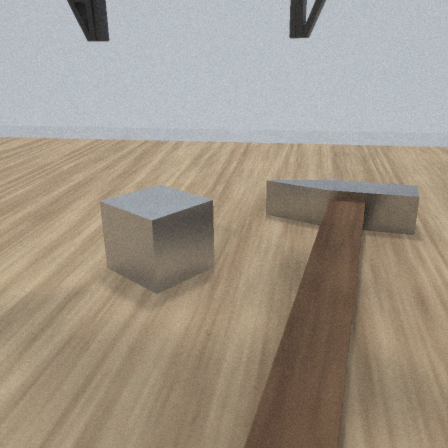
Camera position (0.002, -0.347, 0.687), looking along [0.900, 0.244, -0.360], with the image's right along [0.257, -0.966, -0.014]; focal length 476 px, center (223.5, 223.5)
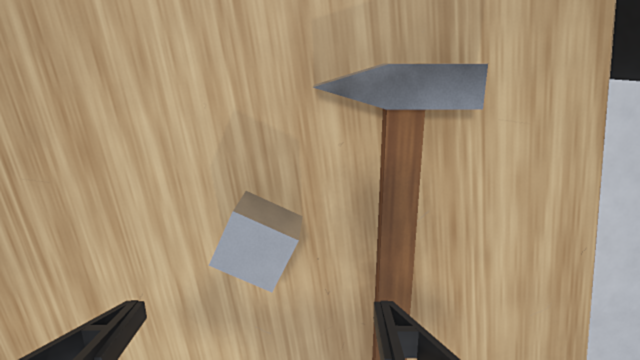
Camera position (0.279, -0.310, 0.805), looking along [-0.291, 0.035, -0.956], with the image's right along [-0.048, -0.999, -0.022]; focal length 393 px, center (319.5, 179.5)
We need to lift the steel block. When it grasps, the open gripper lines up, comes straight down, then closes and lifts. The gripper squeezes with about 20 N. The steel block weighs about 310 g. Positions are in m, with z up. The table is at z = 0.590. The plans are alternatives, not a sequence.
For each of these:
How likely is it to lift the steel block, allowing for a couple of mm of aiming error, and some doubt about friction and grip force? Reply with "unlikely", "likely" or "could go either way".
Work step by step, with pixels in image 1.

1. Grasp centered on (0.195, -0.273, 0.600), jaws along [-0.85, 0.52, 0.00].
Open fingertips: (105, 267) and (239, 219)
Their height above the table: 0.010 m
Way in: clear.
The fingers overlap it by 0.023 m from their tips.
Width at the pads: 0.033 m
Once gripped, the pads press on it head-on.
Weight: about 310 g
Center of mass: (158, 234), 0.001 m horizontally from the middle of where it's gripped
The pads can hold that.
Answer: likely

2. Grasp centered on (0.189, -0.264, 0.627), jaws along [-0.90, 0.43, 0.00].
Open fingertips: (75, 211) and (212, 170)
Their height above the table: 0.037 m
Way in: clear.
Between the pads: nothing. They close 0.004 m short of it.
Answer: unlikely

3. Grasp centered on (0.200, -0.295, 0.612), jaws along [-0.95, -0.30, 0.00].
Open fingertips: (224, 190) and (233, 251)
Their height above the table: 0.022 m
Way in: clear.
Between the pads: nothing. They close 0.003 m to the side of it.
Answer: unlikely

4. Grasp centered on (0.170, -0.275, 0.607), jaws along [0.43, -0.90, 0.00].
Open fingertips: (62, 257) and (253, 240)
Their height above the table: 0.017 m
Way in: clear.
The fingers overlap it by 0.016 m from their tips.
They meet a corner or a slope.
That's too steep for friction to hold.
Answer: unlikely

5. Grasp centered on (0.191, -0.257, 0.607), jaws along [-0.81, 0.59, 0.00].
Open fingertips: (59, 249) and (210, 208)
Their height above the table: 0.017 m
Way in: clear.
The fingers overlap it by 0.015 m from their tips.
Width at the pads: 0.034 m
Once gripped, the pads press on it about 5° from head-on.
Weight: about 310 g
Center of mass: (158, 234), 0.012 m horizontally from the middle of where it's gripped
The pads can hold that.
Answer: likely

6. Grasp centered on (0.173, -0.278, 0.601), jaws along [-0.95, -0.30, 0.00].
Open fingertips: (177, 226) and (166, 308)
Their height above the table: 0.011 m
Way in: clear.
The fingers overlap it by 0.022 m from their tips.
They meet a corner or a slope.
That's too steep for friction to hold.
Answer: unlikely
